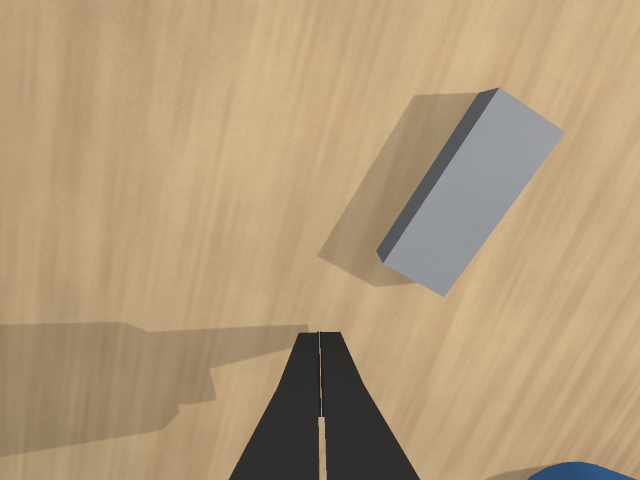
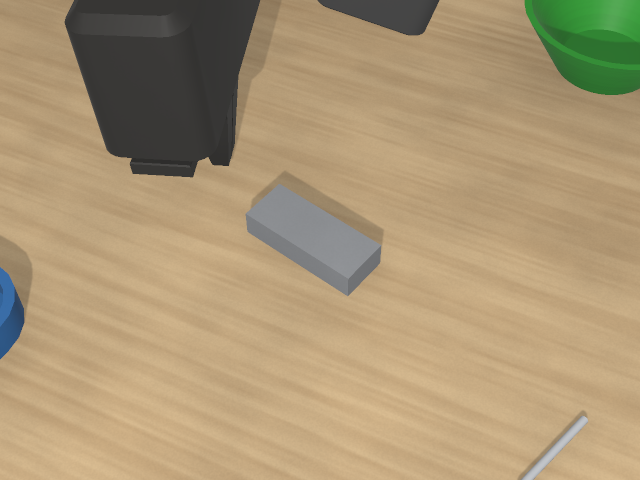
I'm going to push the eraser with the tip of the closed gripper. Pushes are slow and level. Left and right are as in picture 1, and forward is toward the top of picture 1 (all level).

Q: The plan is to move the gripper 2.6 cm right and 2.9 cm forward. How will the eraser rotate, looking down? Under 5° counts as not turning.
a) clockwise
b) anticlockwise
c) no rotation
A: c
